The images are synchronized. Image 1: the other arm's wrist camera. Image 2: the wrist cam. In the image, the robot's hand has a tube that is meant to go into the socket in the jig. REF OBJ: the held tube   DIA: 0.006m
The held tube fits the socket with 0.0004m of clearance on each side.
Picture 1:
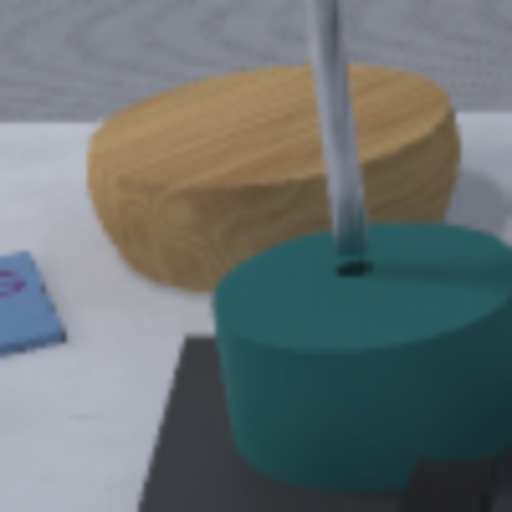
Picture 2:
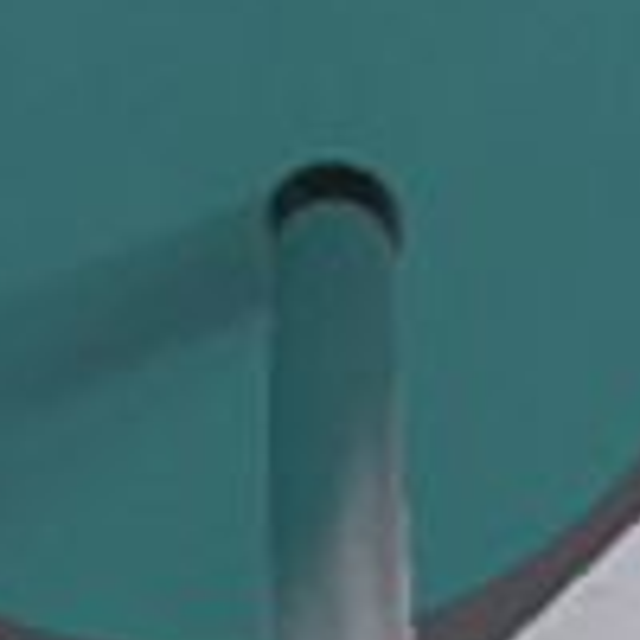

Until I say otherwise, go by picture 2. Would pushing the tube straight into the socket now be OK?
Yes. It's lined up and straight, so slide it straight in.
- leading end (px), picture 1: (353, 249)
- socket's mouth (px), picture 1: (355, 268)
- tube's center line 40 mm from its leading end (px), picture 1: (325, 31)
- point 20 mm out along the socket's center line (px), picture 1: (341, 162)
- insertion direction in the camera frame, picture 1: [0.09, 0.95, 0.30]
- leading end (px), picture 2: (331, 256)
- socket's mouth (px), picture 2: (330, 226)
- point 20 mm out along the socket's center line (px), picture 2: (334, 406)
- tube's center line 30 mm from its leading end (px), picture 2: (337, 549)
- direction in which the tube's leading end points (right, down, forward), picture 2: [-0.02, -0.34, 0.94]
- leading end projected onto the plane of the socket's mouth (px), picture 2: (330, 226)
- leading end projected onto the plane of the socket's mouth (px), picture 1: (355, 268)
